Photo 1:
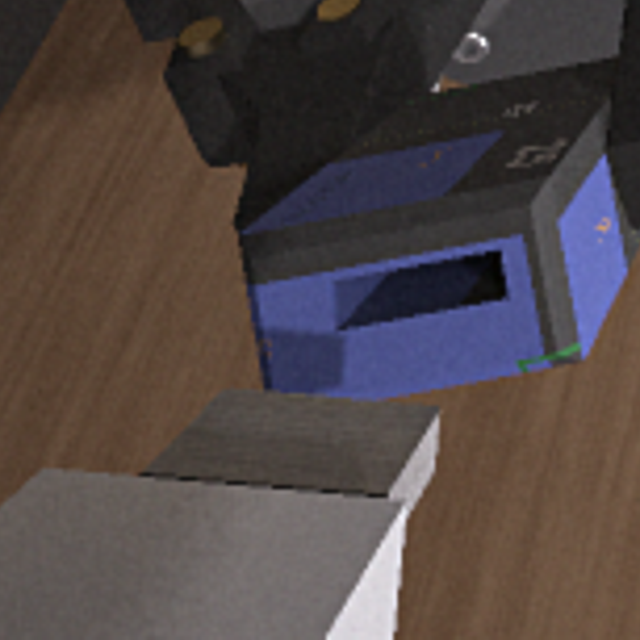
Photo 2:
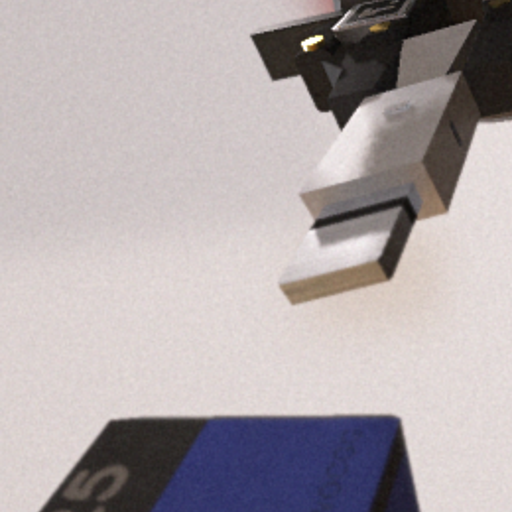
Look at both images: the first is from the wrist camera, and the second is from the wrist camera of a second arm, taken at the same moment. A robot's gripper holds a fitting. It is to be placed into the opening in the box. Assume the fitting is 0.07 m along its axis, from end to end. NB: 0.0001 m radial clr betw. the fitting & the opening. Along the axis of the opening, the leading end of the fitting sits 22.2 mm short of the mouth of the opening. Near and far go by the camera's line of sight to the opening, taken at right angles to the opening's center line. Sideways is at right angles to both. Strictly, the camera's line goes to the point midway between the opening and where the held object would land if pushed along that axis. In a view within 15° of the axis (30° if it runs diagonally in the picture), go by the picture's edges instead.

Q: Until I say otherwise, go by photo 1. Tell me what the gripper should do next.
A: Roll the fitting 15.9 degrees anticlockwise, as seen from its tail end. Move the fitting 2 mm to the left and 1 mm toward the bottom of the picture. Then slide it straight in.

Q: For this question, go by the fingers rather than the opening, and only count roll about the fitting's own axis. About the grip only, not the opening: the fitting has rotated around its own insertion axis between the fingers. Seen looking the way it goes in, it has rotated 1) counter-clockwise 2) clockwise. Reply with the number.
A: 2

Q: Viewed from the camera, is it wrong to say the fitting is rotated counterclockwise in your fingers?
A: Yes
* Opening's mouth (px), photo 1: (417, 290)
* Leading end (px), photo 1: (331, 425)
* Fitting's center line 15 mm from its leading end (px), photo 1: (225, 565)
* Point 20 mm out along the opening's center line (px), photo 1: (312, 416)
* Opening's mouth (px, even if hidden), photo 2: (264, 451)
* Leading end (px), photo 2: (333, 283)
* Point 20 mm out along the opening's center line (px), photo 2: (344, 296)
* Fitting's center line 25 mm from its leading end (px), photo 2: (391, 169)
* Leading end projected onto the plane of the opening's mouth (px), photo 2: (241, 450)
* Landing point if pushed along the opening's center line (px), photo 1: (444, 283)

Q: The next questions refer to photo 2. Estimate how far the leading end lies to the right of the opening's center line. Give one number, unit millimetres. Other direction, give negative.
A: -2
